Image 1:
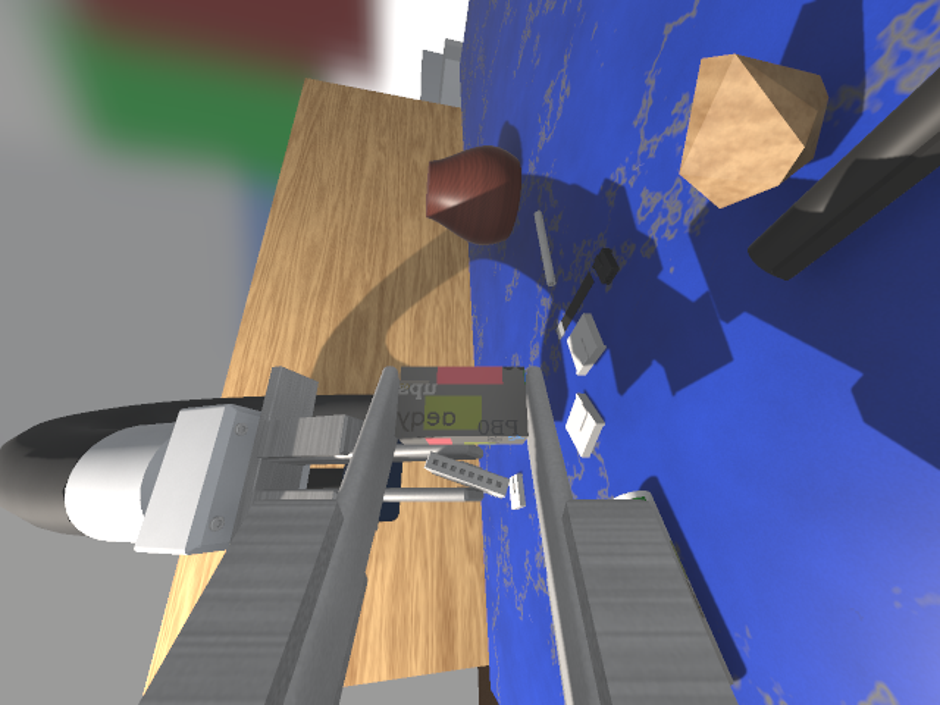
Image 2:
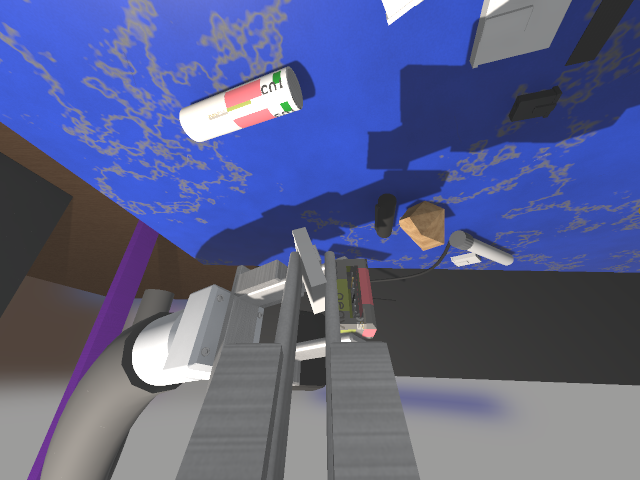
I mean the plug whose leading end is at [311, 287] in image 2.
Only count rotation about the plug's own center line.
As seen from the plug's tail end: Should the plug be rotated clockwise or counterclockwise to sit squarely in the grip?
clockwise
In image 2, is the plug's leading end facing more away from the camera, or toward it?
away
